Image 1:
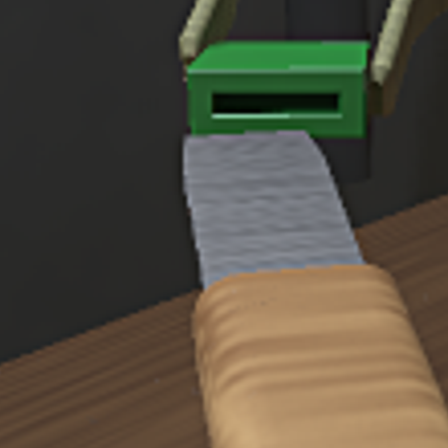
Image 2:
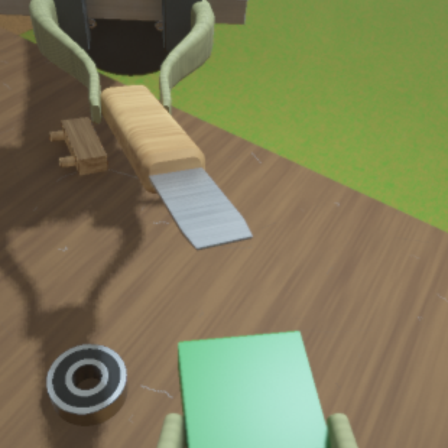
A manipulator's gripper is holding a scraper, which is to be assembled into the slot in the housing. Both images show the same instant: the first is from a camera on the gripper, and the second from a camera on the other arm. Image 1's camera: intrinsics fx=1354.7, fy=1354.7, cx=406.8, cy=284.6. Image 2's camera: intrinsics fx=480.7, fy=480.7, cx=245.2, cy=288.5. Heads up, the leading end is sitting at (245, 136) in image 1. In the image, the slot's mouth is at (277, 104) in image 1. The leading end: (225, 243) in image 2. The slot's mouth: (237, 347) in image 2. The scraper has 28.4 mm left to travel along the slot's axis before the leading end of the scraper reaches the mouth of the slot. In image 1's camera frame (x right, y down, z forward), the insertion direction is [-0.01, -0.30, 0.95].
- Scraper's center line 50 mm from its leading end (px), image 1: (312, 375)
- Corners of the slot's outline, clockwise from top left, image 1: (213, 94), (339, 93), (340, 113), (214, 114)
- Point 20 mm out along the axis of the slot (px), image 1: (264, 131)
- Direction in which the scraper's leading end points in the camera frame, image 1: [-0.22, -0.53, 0.82]
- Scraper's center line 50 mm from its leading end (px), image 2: (166, 160)
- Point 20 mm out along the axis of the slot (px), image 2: (223, 273)
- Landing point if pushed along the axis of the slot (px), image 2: (245, 344)
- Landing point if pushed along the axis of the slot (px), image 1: (266, 96)
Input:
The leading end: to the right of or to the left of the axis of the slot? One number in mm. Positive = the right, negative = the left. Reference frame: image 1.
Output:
-1.5
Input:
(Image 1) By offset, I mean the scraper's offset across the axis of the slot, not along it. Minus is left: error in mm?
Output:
-1.5 mm
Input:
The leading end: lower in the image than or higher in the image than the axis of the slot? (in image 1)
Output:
Higher
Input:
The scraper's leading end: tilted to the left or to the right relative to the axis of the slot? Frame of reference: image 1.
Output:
Left
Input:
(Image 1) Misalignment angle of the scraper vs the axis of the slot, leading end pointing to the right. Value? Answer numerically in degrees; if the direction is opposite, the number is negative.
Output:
-12.3
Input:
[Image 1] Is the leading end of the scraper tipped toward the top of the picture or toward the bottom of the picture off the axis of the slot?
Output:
Up
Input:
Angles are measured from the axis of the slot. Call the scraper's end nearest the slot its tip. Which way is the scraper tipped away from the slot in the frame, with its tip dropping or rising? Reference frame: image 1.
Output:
rising
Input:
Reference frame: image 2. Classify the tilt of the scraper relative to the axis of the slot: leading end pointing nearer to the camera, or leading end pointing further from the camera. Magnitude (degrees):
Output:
Nearer, 12.6°
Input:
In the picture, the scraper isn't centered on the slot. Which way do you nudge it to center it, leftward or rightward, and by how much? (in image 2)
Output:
Leftward, 1.7 mm
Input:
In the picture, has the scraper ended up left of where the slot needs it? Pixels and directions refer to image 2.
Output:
No
